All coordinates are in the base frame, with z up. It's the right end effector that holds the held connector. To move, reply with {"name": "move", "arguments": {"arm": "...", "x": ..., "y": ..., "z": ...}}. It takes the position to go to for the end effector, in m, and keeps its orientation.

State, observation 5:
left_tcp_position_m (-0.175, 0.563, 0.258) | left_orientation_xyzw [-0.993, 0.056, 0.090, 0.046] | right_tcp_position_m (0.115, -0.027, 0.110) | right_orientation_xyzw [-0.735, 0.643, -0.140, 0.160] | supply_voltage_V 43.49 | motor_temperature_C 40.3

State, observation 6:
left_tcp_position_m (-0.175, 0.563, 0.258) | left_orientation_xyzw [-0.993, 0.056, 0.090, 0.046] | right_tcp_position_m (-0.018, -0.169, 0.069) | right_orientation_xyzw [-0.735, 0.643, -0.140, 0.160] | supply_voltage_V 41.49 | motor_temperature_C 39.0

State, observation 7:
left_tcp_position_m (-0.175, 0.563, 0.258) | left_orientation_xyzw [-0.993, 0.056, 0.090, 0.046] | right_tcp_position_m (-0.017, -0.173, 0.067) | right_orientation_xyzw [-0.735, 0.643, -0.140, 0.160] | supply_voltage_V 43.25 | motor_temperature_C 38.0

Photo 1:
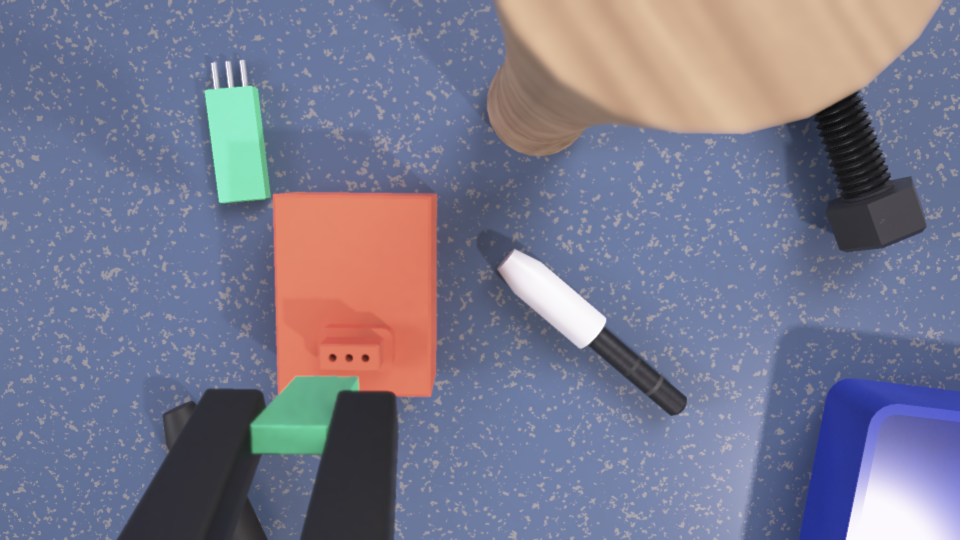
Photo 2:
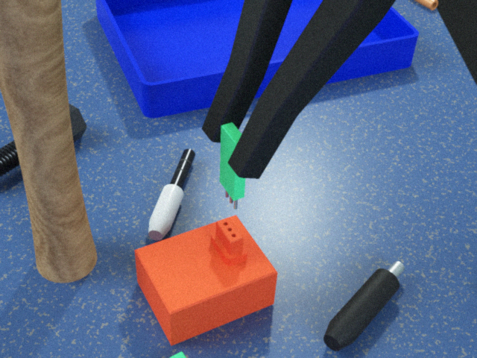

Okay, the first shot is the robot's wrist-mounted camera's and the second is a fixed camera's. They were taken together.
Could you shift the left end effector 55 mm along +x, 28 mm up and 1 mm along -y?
{"name": "move", "arguments": {"arm": "left", "x": -0.120, "y": 0.562, "z": 0.286}}
